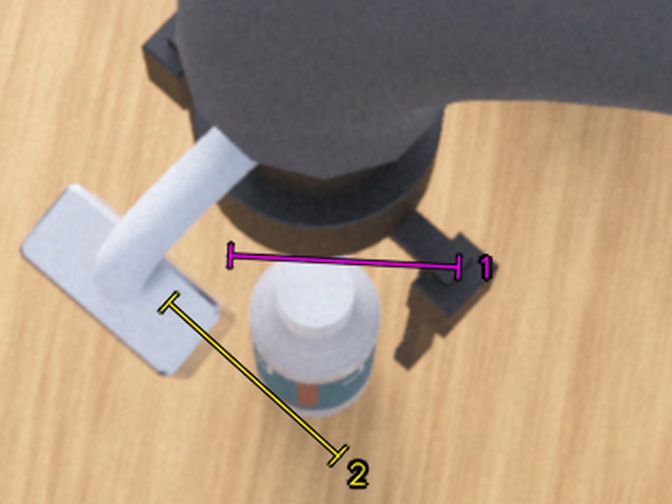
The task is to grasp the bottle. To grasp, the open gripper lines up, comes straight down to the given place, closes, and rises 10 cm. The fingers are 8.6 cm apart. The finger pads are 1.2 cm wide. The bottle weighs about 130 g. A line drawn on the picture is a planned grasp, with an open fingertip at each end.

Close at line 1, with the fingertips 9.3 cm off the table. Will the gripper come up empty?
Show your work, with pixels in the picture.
Open fingertips: [230, 255] and [458, 267]
Way in: clear.
The fingers overlap it by 2.2 cm from their tips.
They meet a corner or a slope.
That's too steep for friction to hold.
Answer: Yes
